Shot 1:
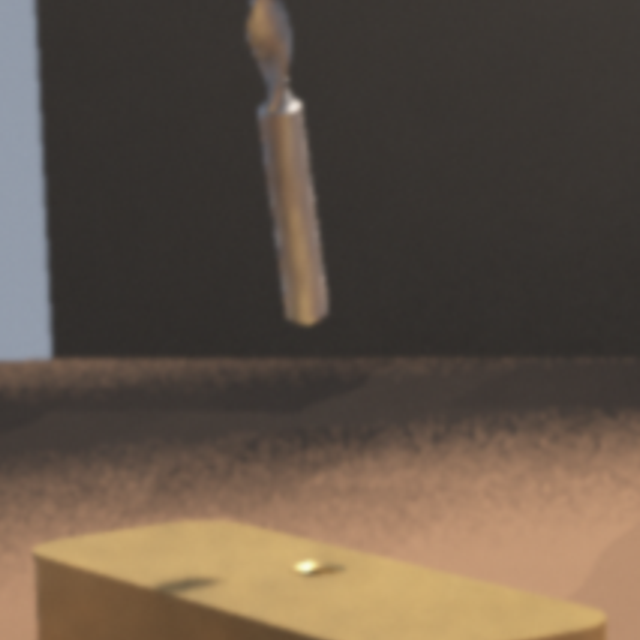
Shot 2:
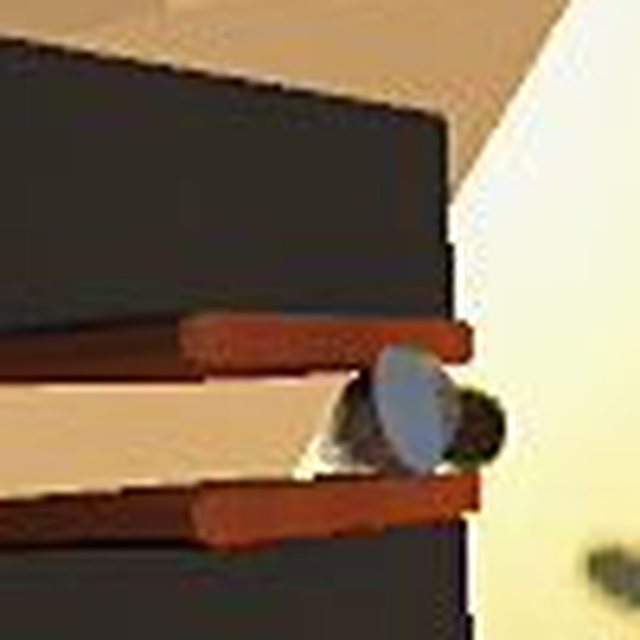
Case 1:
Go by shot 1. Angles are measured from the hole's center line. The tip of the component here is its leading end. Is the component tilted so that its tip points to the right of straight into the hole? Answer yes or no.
yes
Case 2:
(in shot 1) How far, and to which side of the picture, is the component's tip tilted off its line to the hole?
6° to the right
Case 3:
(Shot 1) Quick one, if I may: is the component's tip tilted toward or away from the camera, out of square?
Away
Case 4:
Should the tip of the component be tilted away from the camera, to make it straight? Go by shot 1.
No
